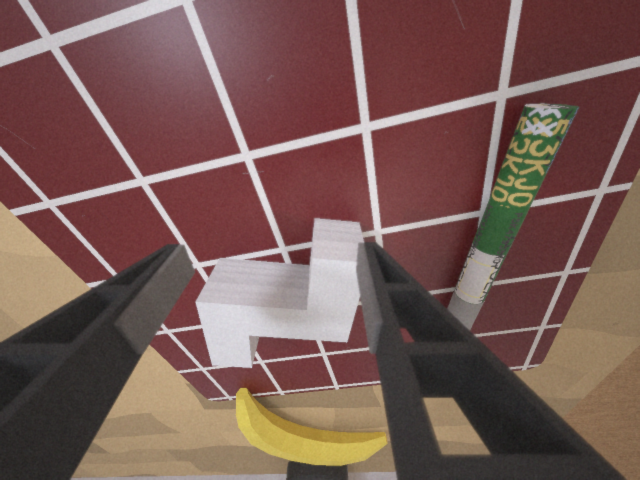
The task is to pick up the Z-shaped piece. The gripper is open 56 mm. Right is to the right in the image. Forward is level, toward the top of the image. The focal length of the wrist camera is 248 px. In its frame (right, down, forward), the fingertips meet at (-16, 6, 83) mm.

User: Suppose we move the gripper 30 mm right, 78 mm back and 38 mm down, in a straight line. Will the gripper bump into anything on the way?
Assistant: Yes

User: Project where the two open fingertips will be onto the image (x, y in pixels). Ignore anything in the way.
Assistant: (298, 316) and (386, 316)

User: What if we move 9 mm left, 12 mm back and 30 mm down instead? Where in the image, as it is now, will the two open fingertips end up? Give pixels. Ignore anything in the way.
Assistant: (207, 238) and (327, 236)

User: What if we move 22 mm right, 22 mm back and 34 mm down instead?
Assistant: (276, 249) and (389, 248)
